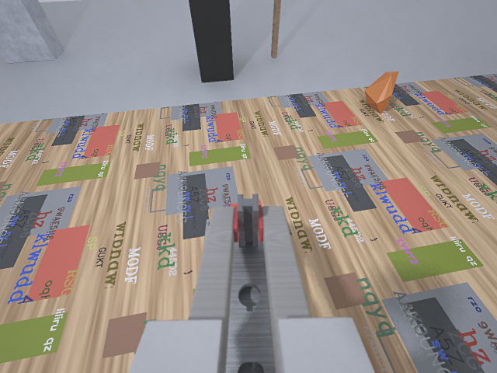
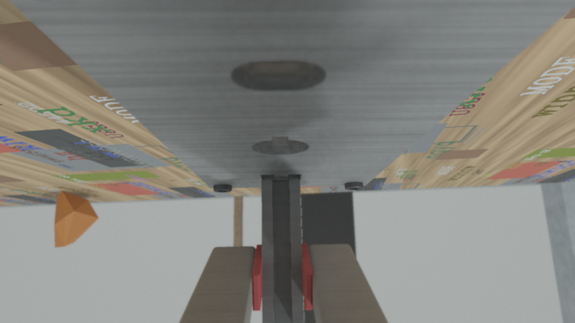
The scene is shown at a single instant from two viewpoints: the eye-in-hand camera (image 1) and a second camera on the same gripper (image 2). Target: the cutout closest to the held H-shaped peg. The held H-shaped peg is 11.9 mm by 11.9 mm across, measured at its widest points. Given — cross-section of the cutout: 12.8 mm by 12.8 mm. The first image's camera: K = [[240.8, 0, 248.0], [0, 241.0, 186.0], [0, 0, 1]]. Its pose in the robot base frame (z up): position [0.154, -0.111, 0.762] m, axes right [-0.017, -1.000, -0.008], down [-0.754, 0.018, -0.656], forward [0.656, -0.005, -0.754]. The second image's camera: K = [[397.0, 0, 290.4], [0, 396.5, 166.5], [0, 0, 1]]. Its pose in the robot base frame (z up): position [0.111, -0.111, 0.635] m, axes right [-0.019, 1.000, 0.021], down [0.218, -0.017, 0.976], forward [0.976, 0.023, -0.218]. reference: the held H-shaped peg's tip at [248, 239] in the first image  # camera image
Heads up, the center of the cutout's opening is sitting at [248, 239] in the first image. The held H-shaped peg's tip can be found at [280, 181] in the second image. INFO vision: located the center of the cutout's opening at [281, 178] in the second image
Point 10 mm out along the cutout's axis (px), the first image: [248, 231]
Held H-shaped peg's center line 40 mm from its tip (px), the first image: [248, 204]
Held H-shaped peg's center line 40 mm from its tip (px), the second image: [282, 312]
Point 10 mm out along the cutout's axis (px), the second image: [281, 209]
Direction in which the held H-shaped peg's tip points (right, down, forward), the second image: [-0.02, -0.98, 0.22]
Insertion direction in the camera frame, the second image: [-0.02, -0.98, 0.22]
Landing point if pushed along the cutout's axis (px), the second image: [280, 177]
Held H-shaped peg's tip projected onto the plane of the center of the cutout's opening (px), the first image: [248, 240]
